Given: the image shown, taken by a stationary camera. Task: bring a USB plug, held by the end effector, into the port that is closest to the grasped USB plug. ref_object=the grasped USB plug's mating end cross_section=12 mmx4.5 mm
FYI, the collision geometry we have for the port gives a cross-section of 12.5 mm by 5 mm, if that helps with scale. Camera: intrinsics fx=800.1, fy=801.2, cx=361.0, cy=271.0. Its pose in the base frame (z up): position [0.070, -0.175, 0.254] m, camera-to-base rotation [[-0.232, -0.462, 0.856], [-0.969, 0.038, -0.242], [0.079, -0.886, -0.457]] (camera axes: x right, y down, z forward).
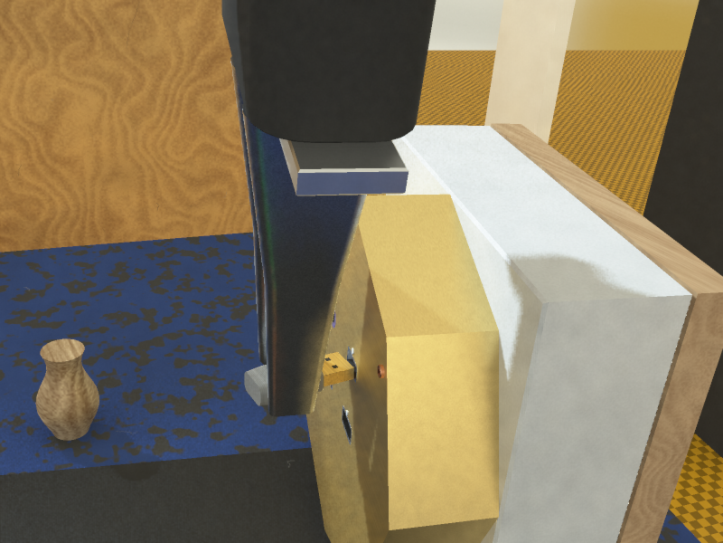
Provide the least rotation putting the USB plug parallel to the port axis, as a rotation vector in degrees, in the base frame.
[0, 0, -16]
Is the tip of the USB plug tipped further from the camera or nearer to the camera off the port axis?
further
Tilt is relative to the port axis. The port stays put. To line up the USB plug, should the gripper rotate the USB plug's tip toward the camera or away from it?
Rotate the tip 14° toward the camera.
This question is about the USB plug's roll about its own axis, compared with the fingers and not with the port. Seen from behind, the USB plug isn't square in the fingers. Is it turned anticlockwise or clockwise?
anticlockwise
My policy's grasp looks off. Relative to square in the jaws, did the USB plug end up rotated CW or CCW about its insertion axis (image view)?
CCW
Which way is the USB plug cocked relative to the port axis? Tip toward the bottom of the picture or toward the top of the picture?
up
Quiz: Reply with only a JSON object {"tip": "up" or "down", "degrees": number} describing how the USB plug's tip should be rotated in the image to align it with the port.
{"tip": "down", "degrees": 9}
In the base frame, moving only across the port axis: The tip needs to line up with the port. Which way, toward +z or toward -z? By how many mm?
+z, 1.2 mm
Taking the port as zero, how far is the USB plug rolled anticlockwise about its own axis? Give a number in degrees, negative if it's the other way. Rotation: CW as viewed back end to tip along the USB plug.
+4
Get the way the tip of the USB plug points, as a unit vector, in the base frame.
[0.28, -0.96, 0.00]
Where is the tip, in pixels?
(345, 365)
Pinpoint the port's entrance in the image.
(352, 364)
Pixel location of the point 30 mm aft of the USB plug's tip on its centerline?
(264, 385)
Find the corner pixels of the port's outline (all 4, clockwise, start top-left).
(348, 347), (356, 368), (355, 380), (347, 360)
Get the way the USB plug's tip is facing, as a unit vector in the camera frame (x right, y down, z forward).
[0.86, -0.16, 0.48]
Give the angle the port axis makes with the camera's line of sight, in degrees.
77°
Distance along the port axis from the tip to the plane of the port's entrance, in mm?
1.8 mm
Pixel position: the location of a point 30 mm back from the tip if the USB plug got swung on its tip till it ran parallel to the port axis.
(257, 371)
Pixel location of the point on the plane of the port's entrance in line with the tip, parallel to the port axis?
(351, 364)
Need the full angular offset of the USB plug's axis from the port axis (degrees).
16°
